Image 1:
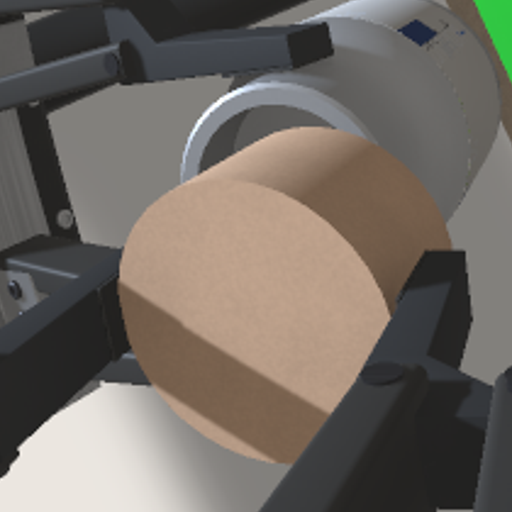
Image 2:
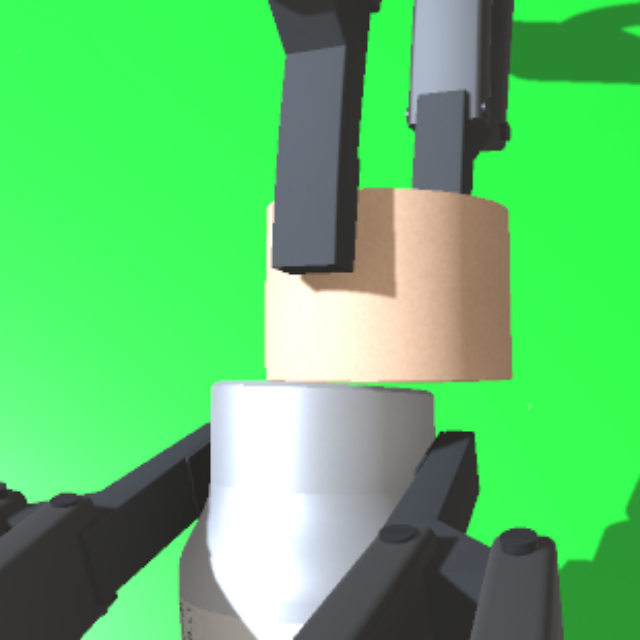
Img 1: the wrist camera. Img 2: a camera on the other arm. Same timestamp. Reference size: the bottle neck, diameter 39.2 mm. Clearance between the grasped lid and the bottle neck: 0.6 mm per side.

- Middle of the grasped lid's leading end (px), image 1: x=328, y=255
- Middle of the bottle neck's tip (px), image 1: x=283, y=198
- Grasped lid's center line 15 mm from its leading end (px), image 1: x=291, y=289
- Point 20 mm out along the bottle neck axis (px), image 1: x=237, y=239
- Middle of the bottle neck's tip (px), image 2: x=323, y=388
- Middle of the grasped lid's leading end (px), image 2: x=389, y=380
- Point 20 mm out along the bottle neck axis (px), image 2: x=327, y=274
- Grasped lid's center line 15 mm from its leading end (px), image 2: x=387, y=296
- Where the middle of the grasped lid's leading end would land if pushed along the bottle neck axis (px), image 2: x=389, y=391
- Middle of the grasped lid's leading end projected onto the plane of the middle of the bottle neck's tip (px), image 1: x=331, y=251

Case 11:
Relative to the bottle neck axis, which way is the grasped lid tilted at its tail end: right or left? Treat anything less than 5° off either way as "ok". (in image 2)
ok

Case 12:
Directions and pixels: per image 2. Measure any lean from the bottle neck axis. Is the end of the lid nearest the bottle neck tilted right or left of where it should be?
right

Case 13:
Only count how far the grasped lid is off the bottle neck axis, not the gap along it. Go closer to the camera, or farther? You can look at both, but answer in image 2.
Closer.

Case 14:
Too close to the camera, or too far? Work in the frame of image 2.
Too far.

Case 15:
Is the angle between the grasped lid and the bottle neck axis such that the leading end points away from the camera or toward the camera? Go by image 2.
Away

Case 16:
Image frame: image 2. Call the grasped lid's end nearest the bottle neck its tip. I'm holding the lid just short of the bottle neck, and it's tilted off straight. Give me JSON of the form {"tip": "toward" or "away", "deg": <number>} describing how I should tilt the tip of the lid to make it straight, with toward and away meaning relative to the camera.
{"tip": "toward", "deg": 4}
